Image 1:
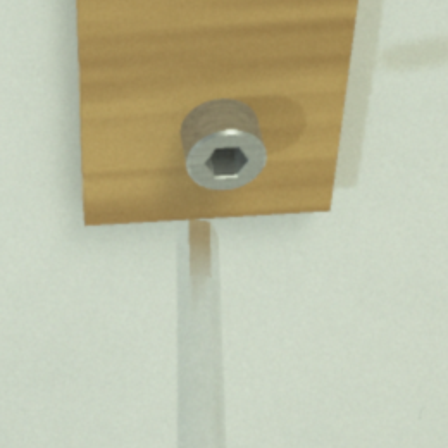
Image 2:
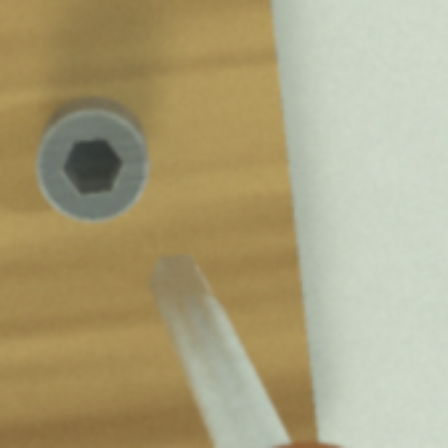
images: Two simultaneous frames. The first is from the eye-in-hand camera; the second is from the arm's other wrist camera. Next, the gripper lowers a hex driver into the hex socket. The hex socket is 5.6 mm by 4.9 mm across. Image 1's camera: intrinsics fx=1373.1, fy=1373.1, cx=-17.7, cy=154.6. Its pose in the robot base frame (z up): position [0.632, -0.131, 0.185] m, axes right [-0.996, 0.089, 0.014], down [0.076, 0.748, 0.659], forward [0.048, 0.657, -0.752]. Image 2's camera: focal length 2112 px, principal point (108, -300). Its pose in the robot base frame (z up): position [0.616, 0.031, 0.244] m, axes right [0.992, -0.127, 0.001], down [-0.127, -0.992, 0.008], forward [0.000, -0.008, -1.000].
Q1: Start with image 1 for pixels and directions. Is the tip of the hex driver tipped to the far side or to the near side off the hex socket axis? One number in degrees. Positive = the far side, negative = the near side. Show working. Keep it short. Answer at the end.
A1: If it were straight, the hex driver would be seen about 45° from end-on
It's seen about 40° from end-on
Its tail end leans 45 - 40 = 5° to the near side, so its tip points to the far side
Answer: 5
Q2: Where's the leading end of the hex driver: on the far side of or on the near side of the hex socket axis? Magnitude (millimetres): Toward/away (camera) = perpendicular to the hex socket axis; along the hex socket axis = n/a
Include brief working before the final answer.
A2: Image 1: tip at (197, 232), hex socket at (226, 162)
Image 2: tip at (175, 278), hex socket at (92, 167)
Let g be the gap along the axis, d the offset away from image 1's camera, and s the offset to the right in image 1
s ≈ -5.1 mm
In image 1 it looks 7.2 mm out along the axis: 0.68 g + 0.73 d + 0.02 s = 7.2
In image 2 it looks 8.7 mm out along the axis: 0.22 g - 0.92 d + 0.31 s = 8.7
Solving: g = 18.1 mm, d = -6.8 mm
Answer: 6.8 mm to the near side
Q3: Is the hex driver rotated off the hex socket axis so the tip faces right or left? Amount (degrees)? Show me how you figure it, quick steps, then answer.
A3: Tip at (197, 232)
20 mm back along its center line: (199, 355)
If it were straight, that would be at (222, 366)
The difference has a component of 19.9 px left
At about 9.66 px/mm, that's 19.9 / 9.66 = 2.1 mm
Its tail end leans asin(2.1 / 20) = 6° that way, so its tip points right
Answer: 6° right
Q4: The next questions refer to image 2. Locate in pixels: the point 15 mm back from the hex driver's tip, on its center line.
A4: (207, 348)
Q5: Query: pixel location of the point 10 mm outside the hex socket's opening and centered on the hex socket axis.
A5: (91, 193)
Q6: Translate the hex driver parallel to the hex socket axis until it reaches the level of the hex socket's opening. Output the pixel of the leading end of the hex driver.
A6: (168, 222)
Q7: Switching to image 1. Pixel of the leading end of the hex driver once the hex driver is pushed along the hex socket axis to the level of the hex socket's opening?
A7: (178, 131)
